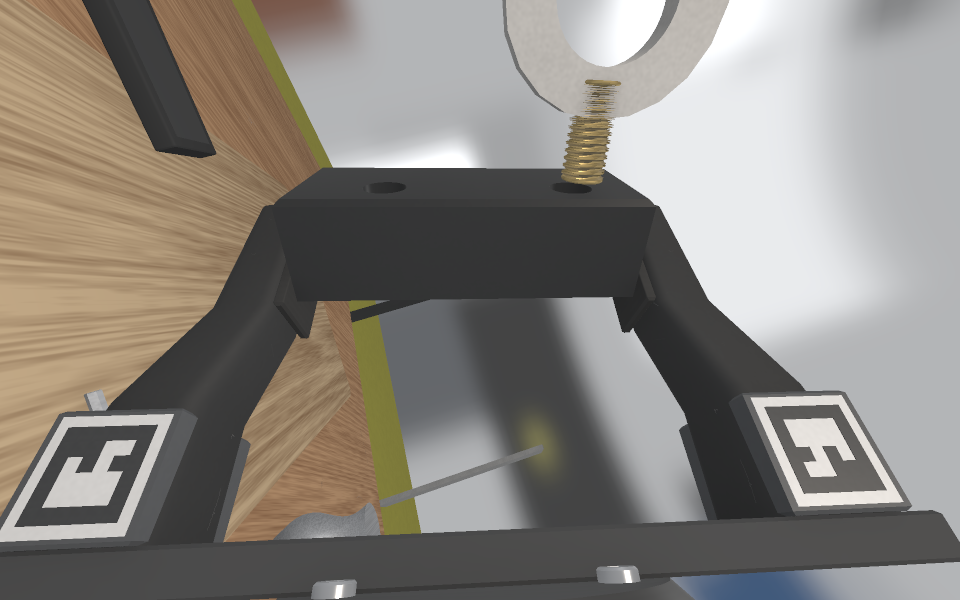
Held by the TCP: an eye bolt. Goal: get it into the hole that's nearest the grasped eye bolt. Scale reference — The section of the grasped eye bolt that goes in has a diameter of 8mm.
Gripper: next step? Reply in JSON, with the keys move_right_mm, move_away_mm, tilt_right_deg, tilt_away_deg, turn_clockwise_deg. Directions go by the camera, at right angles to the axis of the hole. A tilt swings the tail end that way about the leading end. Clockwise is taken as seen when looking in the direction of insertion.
{"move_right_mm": -1.8, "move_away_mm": 3.7, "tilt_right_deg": -2, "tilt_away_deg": -2, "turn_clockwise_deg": 0}
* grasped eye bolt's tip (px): [581, 180]
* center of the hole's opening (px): [570, 187]
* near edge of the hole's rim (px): [569, 193]
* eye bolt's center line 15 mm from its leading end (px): [597, 88]
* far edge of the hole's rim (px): [571, 182]
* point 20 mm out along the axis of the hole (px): [586, 71]
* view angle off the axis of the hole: 76°
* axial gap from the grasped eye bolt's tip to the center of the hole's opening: 2 mm
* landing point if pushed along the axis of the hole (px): [579, 193]
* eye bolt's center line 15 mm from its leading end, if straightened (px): [594, 88]
